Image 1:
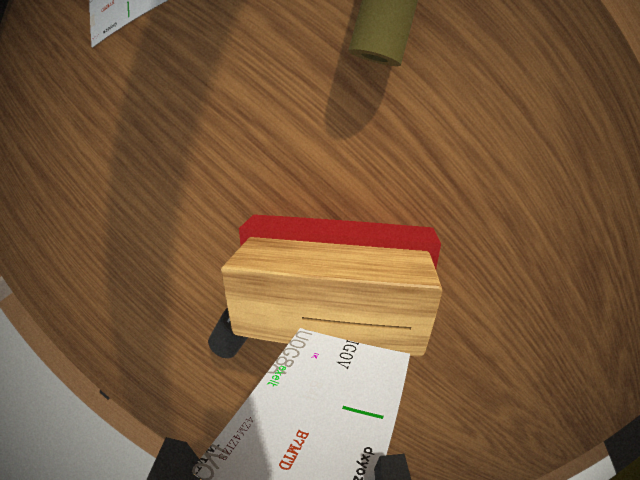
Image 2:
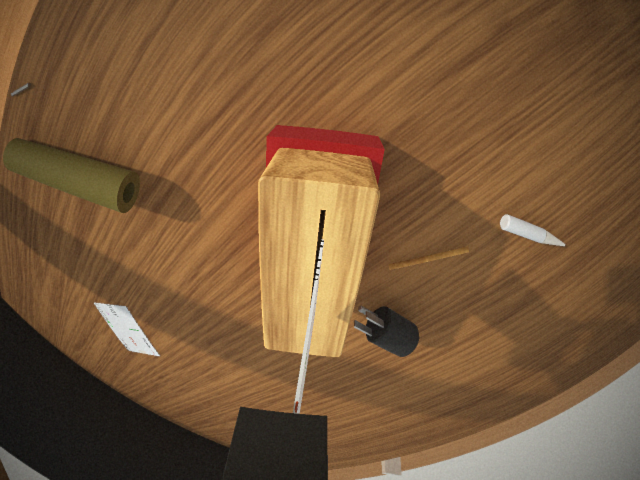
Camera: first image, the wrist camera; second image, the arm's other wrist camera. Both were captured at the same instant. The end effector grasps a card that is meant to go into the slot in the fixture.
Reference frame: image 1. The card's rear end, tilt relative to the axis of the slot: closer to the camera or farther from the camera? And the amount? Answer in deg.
Closer, 2 degrees
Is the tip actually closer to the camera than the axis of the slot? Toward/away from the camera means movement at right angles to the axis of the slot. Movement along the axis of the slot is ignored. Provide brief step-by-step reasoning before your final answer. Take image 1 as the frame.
Image 1: tip at (353, 342), slot at (356, 324)
Image 2: tip at (317, 285), slot at (316, 265)
Let g be the gap along the axis, d the offset away from image 1's camera, and s the offset to the right in image 1
s ≈ -0.6 mm
In image 1 it looks 8.4 mm out along the axis: 0.64 g + 0.77 d = 8.4
In image 2 it looks 1.1 mm across the axis (right is positive): 1.0 d = 1.1
Solving: g = 11.8 mm, d = 1.1 mm
=> No
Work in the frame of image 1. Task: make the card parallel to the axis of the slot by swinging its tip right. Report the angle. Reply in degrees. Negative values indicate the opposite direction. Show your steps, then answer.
Tip at (353, 342)
50 mm back along its center line: (312, 426)
If it were straight, that would be at (341, 435)
The difference has a component of 29.2 px left
At about 2.88 px/mm, that's 29.2 / 2.88 = 10.1 mm
Its rear end leans asin(10.1 / 50) = 12° that way, so its tip points right
=> -12
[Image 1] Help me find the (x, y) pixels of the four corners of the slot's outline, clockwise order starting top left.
(302, 317), (410, 327), (409, 329), (302, 320)
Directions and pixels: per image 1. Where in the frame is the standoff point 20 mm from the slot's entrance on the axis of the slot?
(353, 352)
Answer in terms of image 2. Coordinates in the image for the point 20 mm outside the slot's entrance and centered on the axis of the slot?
(313, 298)
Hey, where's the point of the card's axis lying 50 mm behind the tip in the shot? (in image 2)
(297, 409)
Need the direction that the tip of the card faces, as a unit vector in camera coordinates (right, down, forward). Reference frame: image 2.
[0.12, -0.71, 0.69]
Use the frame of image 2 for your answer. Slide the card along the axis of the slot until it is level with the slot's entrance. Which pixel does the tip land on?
(319, 267)
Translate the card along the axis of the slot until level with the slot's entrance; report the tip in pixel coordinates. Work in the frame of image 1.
(355, 325)
